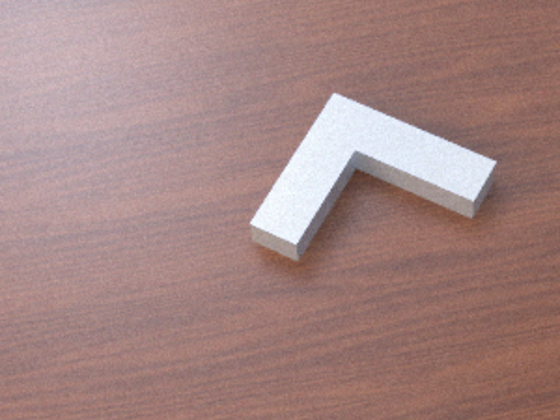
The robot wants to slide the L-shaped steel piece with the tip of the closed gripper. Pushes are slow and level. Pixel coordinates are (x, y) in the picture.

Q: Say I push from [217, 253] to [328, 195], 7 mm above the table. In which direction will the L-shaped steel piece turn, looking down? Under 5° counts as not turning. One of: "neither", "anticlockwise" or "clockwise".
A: neither
